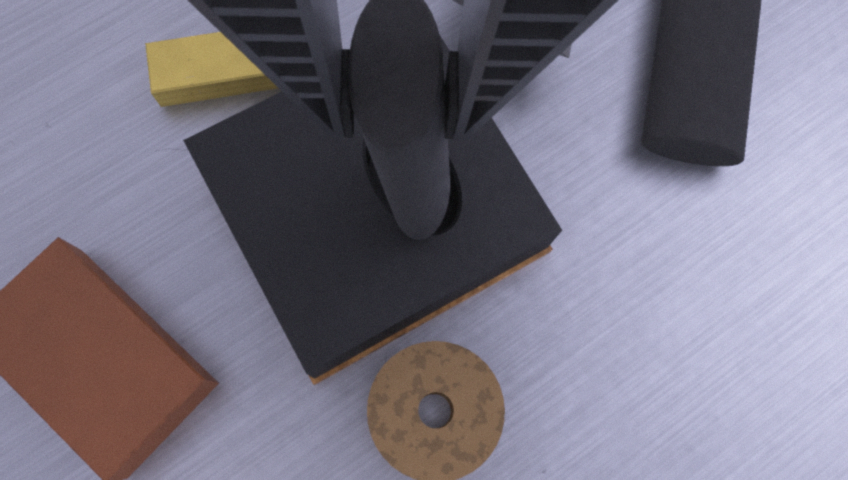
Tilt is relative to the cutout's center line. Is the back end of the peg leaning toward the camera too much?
Yes
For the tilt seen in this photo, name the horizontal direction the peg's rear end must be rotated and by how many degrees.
Right, 5°
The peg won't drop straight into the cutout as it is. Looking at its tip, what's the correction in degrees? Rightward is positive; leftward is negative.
-5°
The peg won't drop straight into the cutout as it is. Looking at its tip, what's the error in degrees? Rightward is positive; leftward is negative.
+5°
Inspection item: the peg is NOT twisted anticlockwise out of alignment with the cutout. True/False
True
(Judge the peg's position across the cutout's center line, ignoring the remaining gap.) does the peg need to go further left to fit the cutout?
yes
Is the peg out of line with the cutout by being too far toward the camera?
Yes
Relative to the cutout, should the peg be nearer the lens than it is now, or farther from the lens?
Farther
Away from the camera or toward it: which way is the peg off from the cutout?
toward
